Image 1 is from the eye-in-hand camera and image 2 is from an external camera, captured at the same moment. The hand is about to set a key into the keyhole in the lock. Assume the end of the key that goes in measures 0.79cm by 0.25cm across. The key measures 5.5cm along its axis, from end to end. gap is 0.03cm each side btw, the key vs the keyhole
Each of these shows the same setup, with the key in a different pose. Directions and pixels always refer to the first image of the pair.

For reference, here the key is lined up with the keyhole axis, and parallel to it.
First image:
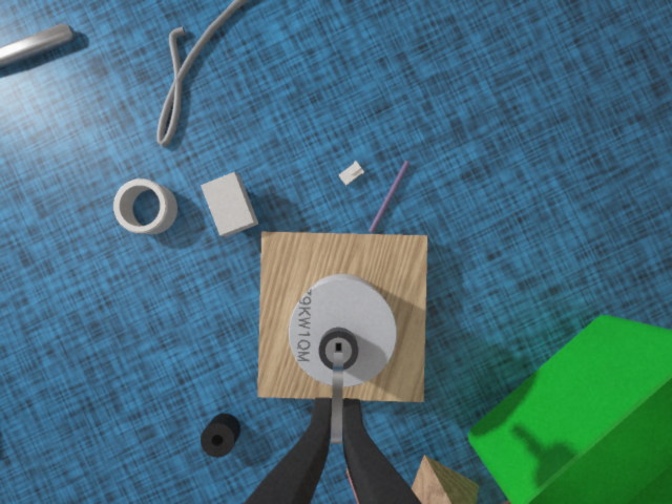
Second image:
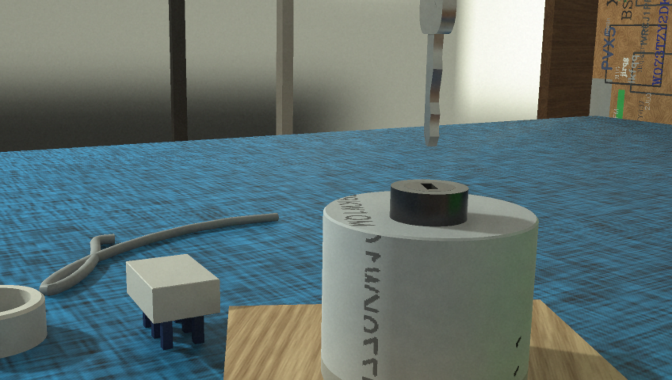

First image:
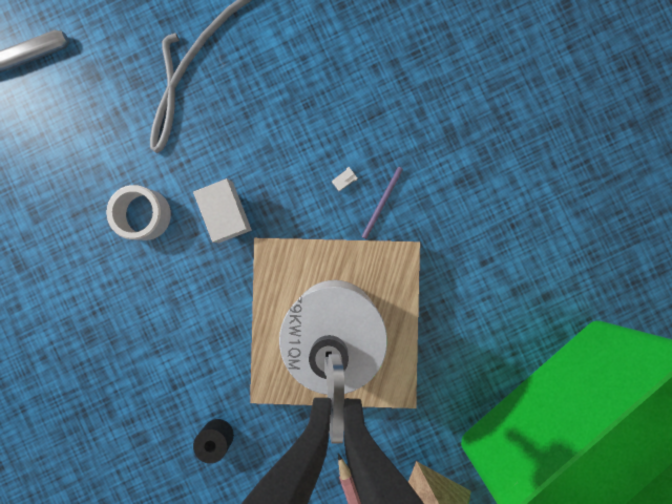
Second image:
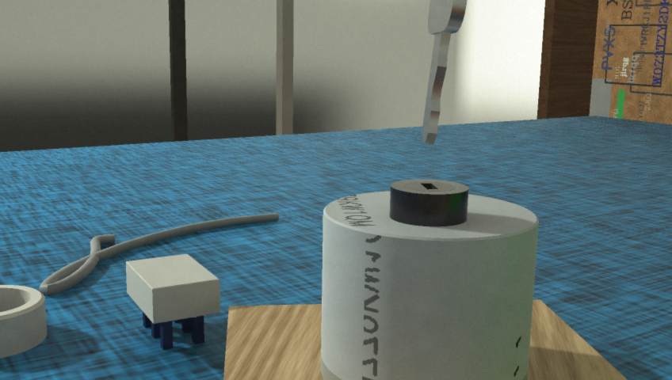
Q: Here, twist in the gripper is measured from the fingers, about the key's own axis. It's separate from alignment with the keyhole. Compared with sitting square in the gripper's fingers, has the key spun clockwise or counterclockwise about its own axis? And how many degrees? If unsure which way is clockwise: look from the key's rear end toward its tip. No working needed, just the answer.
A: counterclockwise, 0.2°
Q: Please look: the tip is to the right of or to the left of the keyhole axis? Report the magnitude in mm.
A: left, 0.6 mm
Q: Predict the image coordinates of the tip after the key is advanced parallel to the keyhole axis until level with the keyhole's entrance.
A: [327, 356]

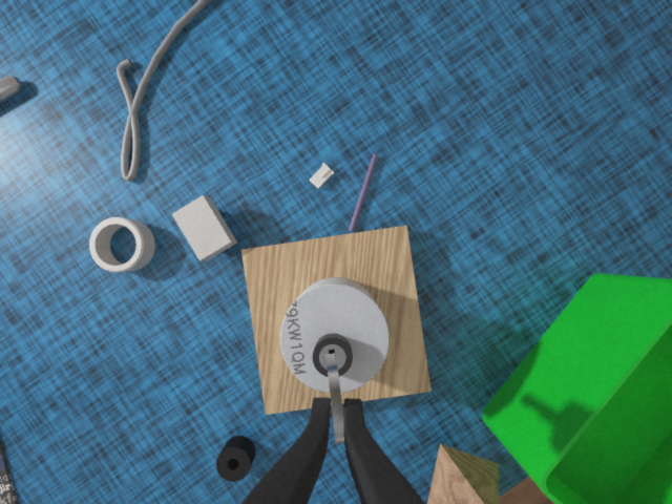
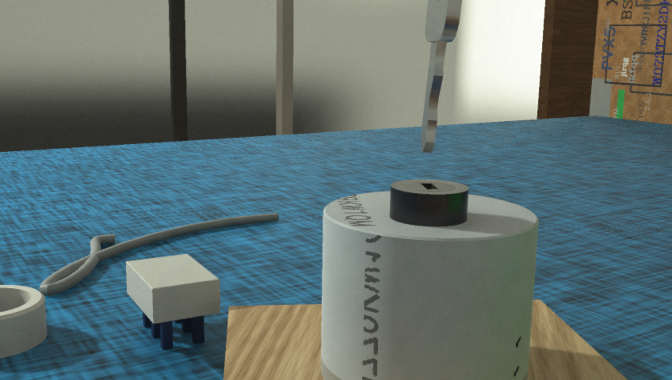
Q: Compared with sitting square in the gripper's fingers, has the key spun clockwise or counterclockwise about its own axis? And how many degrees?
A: counterclockwise, 8.1°
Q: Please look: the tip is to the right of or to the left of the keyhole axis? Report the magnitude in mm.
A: left, 1.2 mm
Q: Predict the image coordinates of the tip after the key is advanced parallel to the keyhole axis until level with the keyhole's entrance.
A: [330, 355]

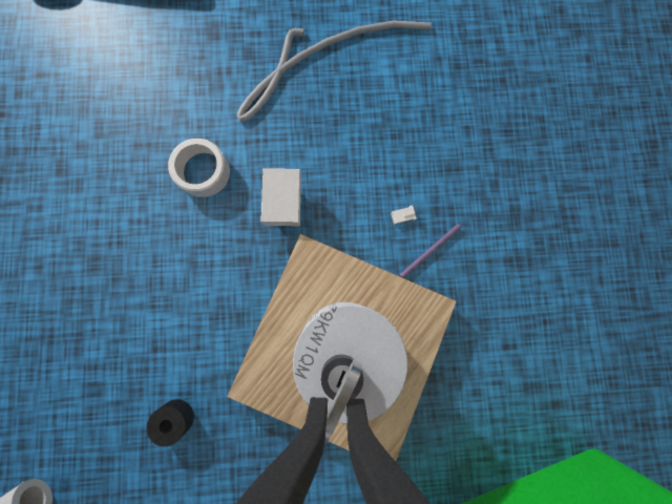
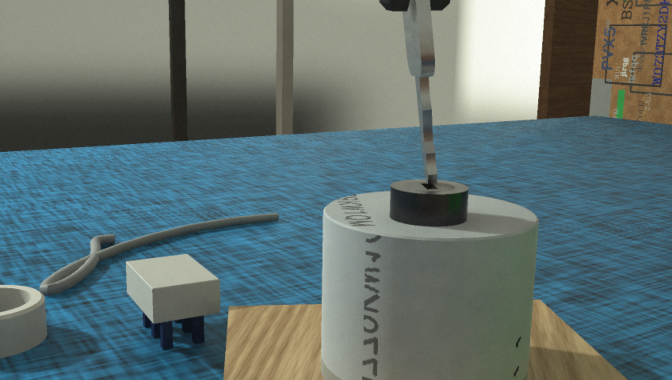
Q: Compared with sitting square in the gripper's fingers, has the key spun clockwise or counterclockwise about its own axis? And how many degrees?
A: clockwise, 25.4°
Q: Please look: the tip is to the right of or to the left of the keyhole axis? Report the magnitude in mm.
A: right, 2.5 mm
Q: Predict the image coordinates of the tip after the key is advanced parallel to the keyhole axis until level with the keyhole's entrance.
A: [347, 374]
